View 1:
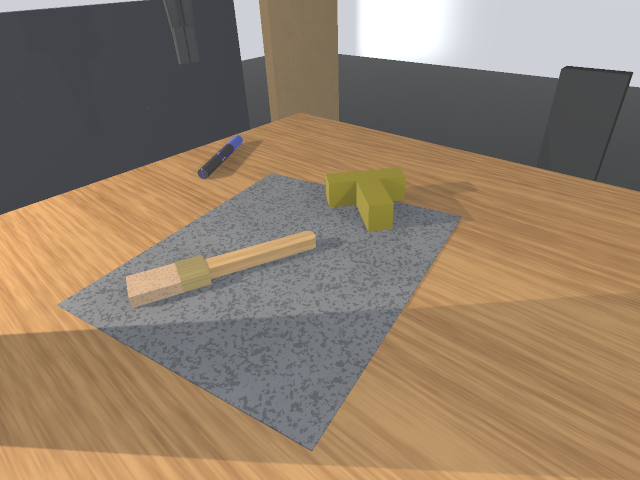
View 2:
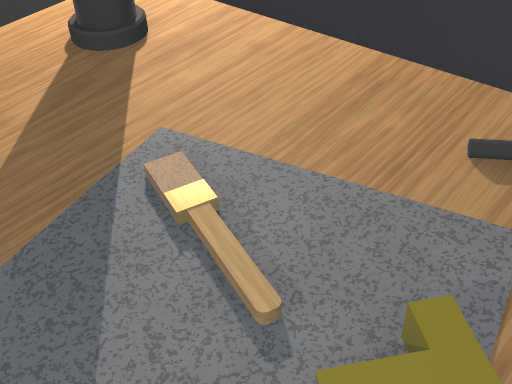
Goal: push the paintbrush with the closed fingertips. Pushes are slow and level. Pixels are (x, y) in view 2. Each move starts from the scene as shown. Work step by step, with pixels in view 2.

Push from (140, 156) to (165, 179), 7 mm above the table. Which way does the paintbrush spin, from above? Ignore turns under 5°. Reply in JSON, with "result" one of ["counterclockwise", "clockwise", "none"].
Center of mass: (202, 217)
Looking along the push, its line passes 1 mm left of the center of mass.
That leaves almost no lever to turn it.
Answer: {"result": "none"}

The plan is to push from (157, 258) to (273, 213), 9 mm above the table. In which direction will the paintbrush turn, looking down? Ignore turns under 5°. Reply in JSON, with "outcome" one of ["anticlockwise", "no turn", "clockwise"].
Center of mass: (202, 217)
Looking along the push, its line passes 25 mm right of the center of mass.
Pushing on the right turns it counterclockwise.
Answer: {"outcome": "anticlockwise"}

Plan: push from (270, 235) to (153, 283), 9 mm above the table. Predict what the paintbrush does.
Center of mass: (202, 217)
Looking along the push, its line passes 45 mm left of the center of mass.
Pushing on the left turns it clockwise.
Answer: It slides, and turns clockwise by about 40° (seen from above).
